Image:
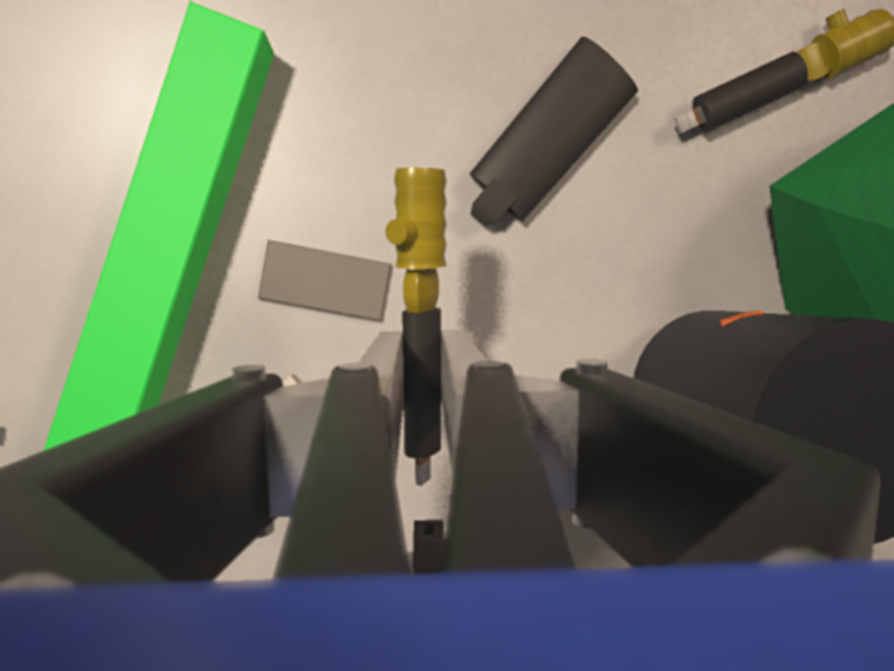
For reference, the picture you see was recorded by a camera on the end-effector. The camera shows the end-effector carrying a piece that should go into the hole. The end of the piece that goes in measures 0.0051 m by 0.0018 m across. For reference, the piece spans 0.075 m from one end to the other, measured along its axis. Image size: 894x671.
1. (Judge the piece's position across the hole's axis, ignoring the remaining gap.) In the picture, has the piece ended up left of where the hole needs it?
Yes
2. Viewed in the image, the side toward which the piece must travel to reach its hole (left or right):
Right
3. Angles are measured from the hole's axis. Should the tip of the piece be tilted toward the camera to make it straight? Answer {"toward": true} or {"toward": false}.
{"toward": true}
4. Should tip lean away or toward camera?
toward
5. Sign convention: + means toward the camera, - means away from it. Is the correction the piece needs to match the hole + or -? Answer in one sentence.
The correction is +.
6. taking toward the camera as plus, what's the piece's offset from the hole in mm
-5.0 mm
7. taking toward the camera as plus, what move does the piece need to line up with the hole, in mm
+5.0 mm
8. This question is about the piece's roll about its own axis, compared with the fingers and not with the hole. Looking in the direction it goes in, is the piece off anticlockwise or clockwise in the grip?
clockwise
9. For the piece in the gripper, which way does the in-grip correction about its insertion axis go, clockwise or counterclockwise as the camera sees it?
counterclockwise
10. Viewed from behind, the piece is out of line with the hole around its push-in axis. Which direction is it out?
Clockwise
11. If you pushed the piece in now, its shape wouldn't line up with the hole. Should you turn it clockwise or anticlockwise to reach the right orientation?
Turn it anticlockwise.
